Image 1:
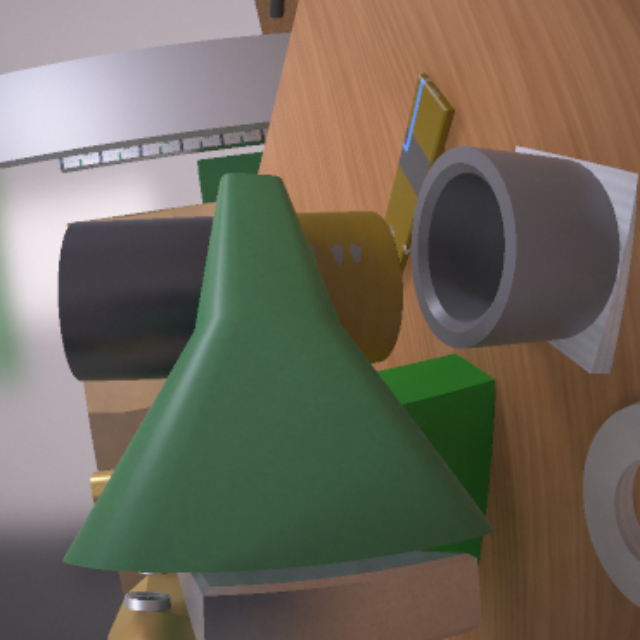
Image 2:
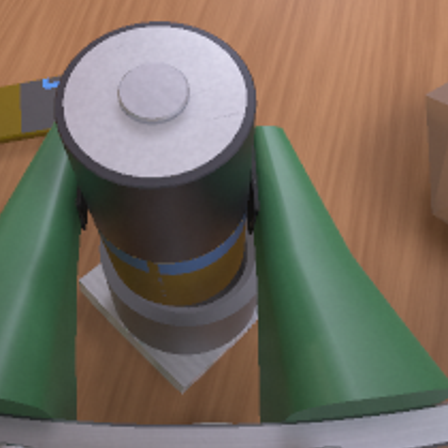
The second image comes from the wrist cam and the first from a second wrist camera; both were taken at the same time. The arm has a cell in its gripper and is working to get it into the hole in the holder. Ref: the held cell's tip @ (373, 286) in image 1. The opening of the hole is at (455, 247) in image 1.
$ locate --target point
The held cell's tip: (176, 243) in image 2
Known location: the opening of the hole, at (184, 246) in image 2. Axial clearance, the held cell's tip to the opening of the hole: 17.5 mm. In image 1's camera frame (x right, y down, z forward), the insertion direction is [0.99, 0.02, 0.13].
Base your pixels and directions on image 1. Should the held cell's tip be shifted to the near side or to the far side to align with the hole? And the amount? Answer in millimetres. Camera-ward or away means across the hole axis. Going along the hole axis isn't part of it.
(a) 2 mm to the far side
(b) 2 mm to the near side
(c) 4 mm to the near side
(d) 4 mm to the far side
a
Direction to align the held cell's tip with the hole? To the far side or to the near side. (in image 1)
Far side
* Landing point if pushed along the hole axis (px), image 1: (459, 285)
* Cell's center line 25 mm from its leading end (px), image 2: (167, 185)
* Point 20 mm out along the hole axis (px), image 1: (357, 245)
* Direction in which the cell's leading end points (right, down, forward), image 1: [0.99, -0.04, 0.11]
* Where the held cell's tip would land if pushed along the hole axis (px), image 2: (177, 275)
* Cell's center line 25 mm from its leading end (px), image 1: (228, 295)
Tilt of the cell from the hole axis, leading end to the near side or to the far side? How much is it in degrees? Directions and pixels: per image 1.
2° to the near side
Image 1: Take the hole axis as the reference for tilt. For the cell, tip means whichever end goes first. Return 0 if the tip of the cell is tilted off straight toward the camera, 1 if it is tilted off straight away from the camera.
0
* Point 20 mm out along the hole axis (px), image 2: (185, 205)
